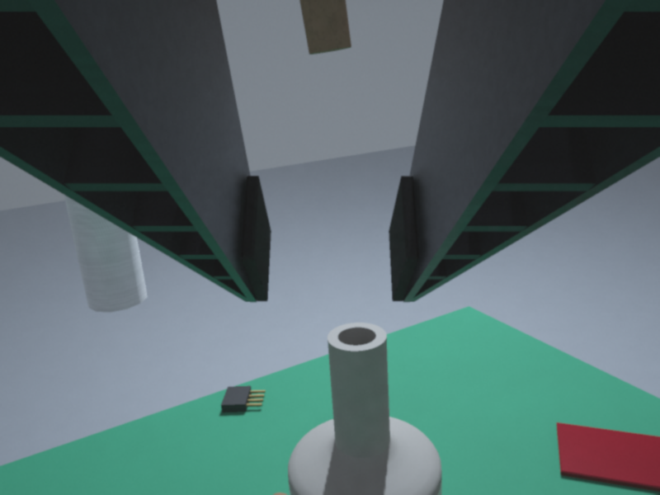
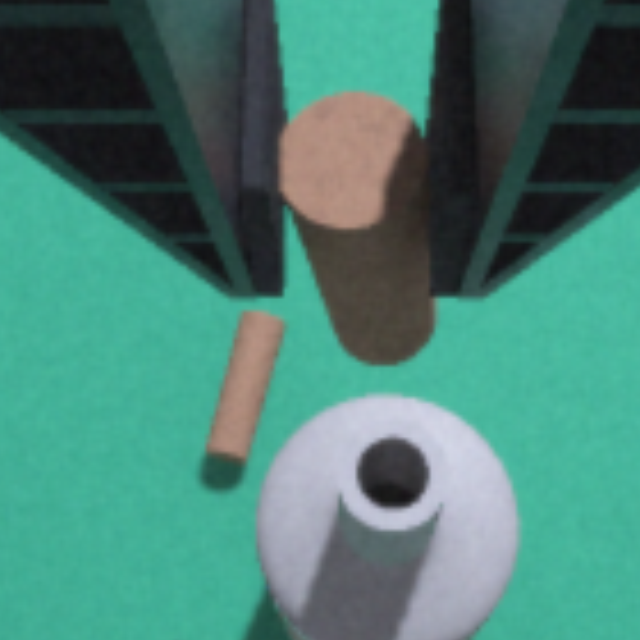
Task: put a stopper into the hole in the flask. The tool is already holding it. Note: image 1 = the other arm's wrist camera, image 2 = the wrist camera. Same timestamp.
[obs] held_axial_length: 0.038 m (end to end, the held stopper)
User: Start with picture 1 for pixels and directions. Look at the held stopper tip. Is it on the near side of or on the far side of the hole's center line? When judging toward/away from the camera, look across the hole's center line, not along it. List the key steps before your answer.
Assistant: Lower end at (330, 50), hole at (356, 336)
Gap along the axis ≈ 85.8 mm
Pushed straight in, it lands at (347, 338)
Its miss has a component of 1.8 px to the near side
Scale that way ≈ 1.5 px/mm
Offset = 1.8 / 1.5 = 1.2 mm
Answer: near side
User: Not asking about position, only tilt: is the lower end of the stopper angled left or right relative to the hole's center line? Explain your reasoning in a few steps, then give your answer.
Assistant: Lower end at (330, 50)
10 mm back along its center line: (324, 10)
If it were straight, that would be at (327, 10)
The difference has a component of 3.6 px left
At about 3.84 px/mm, that's 3.6 / 3.84 = 0.9 mm
Its rear end leans asin(0.9 / 10) = 5° that way, so its lower end points right
Answer: right
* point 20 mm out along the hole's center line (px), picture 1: (353, 277)
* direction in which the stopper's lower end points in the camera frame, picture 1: [0.16, 0.94, 0.30]
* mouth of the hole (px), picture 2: (392, 473)
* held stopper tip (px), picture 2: (384, 316)
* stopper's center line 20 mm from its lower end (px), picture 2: (369, 244)
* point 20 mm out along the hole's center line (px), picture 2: (396, 446)
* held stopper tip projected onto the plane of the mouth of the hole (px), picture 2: (374, 477)
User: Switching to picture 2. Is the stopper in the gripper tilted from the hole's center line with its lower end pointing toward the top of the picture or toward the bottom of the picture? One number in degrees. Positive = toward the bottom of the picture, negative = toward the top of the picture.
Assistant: 2
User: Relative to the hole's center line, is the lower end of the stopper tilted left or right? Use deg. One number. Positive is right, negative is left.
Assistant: 5
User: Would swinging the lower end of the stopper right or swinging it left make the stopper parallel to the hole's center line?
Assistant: left
